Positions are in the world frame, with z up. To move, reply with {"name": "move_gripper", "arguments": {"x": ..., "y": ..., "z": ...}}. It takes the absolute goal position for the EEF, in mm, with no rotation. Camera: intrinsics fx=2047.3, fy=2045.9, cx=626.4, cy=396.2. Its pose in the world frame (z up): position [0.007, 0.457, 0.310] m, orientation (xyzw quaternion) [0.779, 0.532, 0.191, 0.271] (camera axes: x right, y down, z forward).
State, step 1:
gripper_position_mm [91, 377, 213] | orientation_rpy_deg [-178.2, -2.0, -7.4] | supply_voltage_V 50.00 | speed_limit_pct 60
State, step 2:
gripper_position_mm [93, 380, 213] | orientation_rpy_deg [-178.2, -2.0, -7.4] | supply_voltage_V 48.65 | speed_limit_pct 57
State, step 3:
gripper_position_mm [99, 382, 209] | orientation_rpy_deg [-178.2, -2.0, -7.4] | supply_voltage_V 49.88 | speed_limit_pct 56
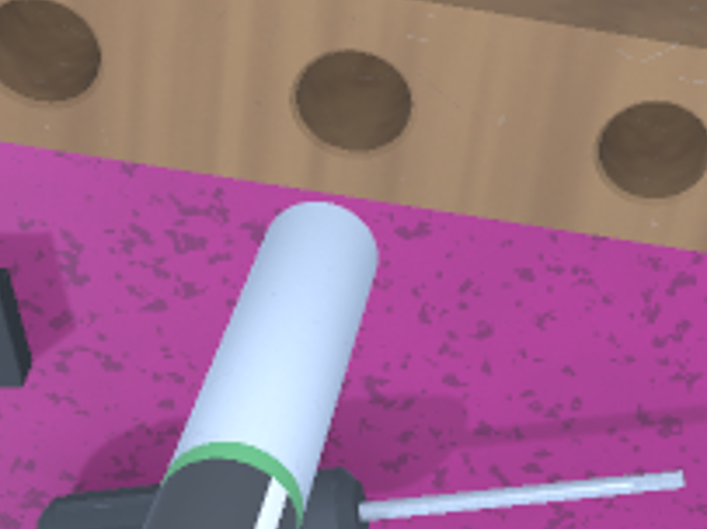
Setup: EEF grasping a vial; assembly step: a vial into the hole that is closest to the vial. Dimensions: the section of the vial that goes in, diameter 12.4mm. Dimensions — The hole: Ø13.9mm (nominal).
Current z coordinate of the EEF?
209
